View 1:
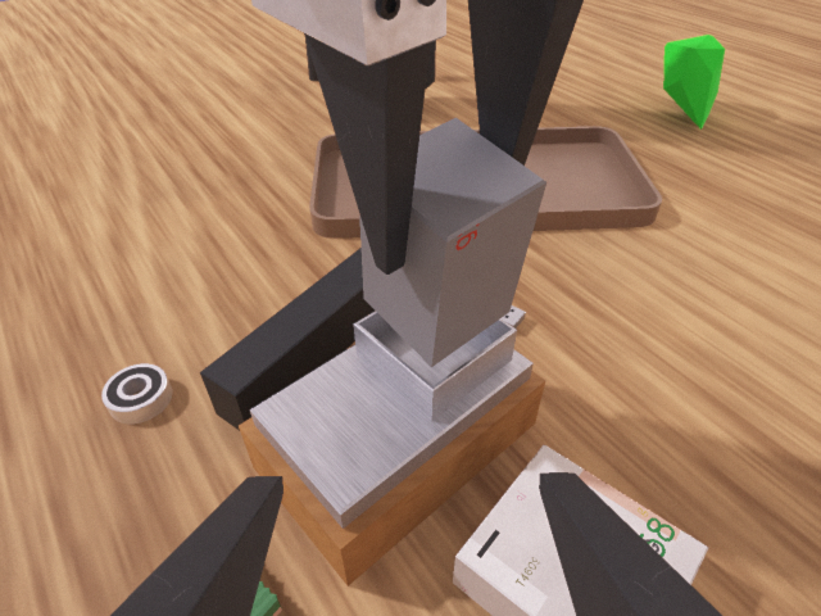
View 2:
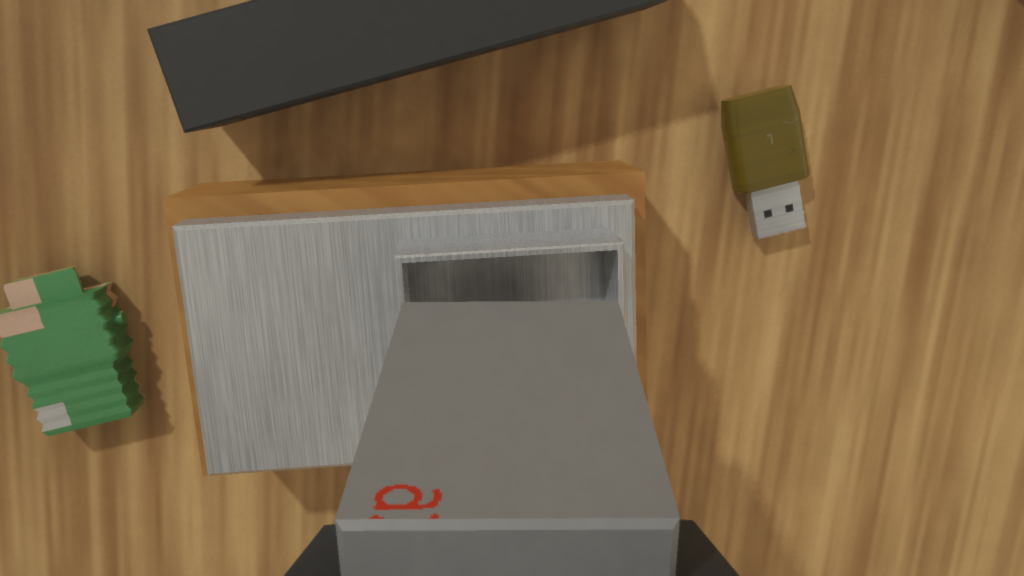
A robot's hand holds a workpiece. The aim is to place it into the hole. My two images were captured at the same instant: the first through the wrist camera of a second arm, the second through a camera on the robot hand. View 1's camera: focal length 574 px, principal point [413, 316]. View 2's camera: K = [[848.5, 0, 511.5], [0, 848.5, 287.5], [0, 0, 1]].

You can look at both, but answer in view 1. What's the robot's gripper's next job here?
Swing the workpiece's back end 2.8 degrees left and 9.5 degrees farther from the camera, pivoting on its tip. Shift the workpiece 2.7 mm farther from the camera. Then slide it straight in.
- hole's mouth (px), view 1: [434, 326]
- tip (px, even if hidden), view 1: [436, 306]
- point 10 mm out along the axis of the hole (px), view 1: [435, 305]
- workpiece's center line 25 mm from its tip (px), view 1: [442, 256]
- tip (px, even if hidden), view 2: [511, 393]
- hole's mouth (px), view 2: [515, 359]
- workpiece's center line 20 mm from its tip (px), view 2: [510, 460]
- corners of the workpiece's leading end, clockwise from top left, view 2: [408, 304], [612, 303], [605, 475], [418, 476]
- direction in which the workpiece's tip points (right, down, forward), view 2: [0.00, -0.38, 0.93]
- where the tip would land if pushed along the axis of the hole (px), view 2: [506, 370]
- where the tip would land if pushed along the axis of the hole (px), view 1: [435, 331]
